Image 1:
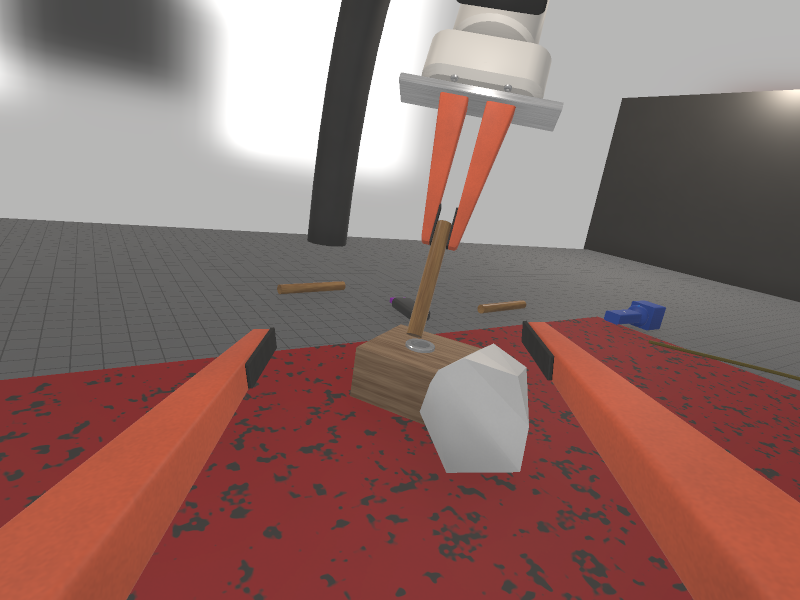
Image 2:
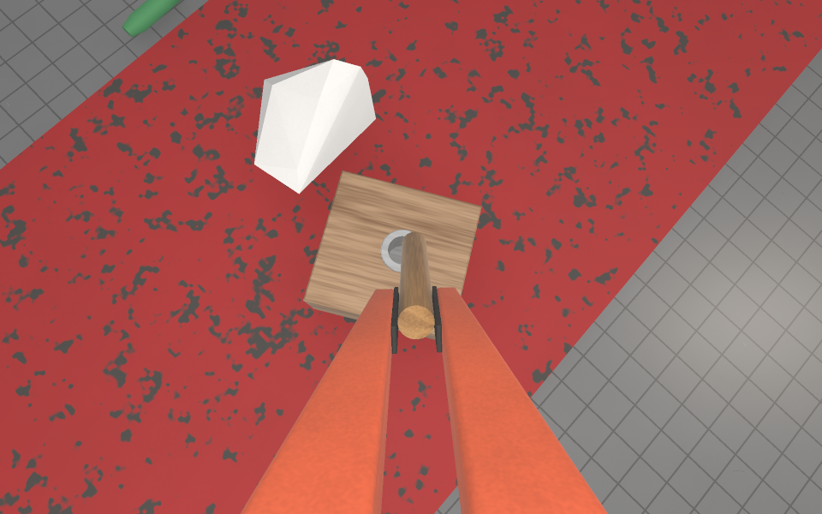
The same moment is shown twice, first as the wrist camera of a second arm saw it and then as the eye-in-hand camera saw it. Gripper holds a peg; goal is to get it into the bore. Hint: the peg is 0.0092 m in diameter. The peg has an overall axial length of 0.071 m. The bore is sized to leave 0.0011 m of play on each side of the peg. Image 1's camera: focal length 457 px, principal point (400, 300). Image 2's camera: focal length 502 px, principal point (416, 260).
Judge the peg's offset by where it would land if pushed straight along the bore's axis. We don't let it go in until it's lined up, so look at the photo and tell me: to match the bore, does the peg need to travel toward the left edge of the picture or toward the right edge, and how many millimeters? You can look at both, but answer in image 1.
Toward the right edge, 4 mm
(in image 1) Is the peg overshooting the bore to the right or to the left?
left
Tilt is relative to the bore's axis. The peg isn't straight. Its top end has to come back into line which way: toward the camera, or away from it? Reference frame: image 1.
toward
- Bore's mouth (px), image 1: (420, 343)
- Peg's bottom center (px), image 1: (414, 335)
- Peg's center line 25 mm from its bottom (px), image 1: (425, 294)
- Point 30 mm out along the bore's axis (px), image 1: (429, 294)
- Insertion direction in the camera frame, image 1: [-0.15, 0.95, 0.27]
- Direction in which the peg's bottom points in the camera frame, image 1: [-0.27, 0.93, -0.23]
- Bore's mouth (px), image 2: (402, 250)
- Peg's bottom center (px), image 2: (414, 243)
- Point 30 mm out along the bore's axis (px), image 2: (405, 230)
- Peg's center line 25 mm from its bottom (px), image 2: (414, 263)
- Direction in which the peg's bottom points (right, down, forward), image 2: [-0.01, -0.31, 0.95]
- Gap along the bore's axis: 5 mm
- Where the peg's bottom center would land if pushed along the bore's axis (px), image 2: (413, 246)
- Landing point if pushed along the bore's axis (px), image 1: (412, 343)
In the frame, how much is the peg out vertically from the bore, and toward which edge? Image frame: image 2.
2 mm, toward the top edge
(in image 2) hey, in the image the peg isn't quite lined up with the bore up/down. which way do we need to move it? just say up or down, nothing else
down
